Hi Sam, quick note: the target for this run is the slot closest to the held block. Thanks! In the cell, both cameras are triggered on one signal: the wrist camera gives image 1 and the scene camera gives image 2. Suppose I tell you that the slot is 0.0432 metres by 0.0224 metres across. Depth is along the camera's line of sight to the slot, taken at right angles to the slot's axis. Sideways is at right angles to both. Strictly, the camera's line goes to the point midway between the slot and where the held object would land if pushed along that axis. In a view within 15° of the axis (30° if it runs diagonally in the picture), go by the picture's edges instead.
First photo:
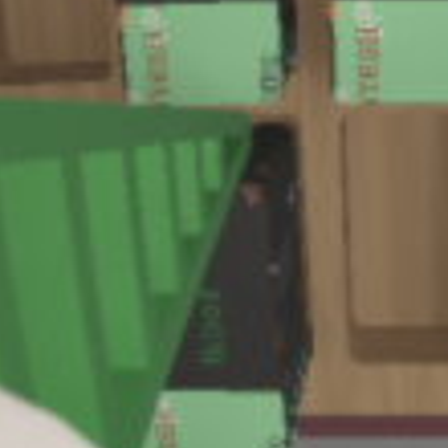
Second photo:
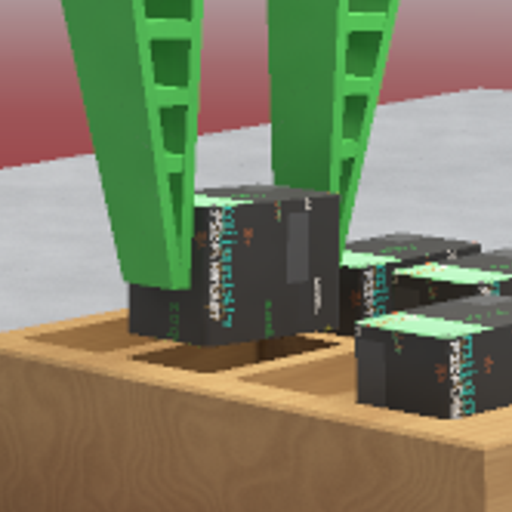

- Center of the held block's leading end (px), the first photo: (232, 257)
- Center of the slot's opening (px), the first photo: (236, 246)
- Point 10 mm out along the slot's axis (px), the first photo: (225, 275)
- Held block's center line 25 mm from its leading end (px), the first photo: (198, 334)
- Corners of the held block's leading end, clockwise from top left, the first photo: (150, 125), (295, 122), (309, 378), (179, 376)
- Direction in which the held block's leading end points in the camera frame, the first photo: [-0.02, -0.39, 0.92]
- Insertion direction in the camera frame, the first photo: [-0.02, -0.43, 0.90]
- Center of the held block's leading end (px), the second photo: (234, 330)
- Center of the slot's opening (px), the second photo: (234, 350)
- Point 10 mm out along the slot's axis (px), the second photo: (233, 300)
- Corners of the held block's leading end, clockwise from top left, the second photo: (123, 332), (259, 314), (343, 328), (207, 347)
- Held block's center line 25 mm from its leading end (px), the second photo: (235, 205)
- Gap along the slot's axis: 4.0 mm
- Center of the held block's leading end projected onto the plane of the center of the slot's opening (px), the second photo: (234, 350)
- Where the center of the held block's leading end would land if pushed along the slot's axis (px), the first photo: (236, 246)
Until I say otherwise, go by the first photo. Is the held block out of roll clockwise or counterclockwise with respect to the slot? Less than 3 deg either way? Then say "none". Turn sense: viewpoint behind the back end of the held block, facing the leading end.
none
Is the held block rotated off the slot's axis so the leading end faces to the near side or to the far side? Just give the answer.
Far side
